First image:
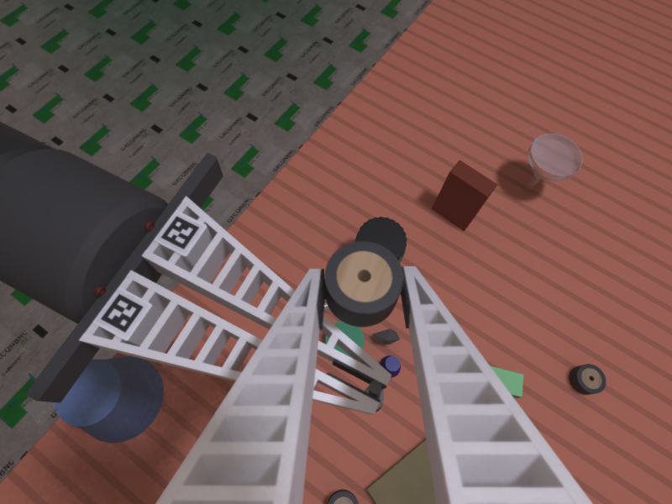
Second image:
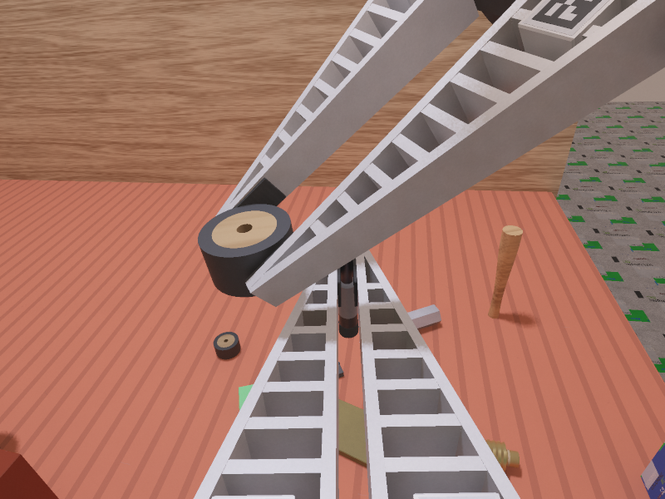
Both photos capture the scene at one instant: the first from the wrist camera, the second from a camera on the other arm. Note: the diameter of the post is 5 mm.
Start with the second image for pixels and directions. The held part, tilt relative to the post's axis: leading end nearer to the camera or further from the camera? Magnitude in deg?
Nearer, 4°

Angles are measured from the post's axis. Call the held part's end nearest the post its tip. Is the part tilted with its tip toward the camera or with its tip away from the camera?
It's tilted 4° with its tip toward the camera.

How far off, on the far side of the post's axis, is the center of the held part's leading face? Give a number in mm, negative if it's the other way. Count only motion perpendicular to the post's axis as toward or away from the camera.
-16.8

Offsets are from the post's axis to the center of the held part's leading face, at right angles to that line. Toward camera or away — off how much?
16.8 mm toward the camera.

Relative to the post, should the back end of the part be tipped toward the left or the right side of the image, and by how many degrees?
Toward the right side, 4 degrees

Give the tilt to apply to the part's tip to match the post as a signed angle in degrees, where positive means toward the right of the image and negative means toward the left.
-4°

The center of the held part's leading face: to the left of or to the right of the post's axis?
Left

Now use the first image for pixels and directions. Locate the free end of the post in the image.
(375, 387)

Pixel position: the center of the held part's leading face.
(360, 292)

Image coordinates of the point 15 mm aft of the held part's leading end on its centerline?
(363, 278)

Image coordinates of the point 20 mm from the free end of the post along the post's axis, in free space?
(376, 379)

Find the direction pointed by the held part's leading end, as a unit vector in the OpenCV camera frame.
[-0.03, 0.46, 0.89]

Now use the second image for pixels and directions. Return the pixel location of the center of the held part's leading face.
(256, 268)

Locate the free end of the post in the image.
(345, 236)

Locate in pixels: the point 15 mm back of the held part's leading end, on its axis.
(246, 233)

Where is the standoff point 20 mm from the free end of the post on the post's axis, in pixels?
(344, 192)

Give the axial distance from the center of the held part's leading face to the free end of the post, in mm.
3.6 mm

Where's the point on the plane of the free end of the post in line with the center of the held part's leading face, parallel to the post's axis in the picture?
(257, 276)

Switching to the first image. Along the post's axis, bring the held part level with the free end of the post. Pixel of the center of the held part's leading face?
(361, 295)

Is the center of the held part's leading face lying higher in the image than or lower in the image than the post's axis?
Higher

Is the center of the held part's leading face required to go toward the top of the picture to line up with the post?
No
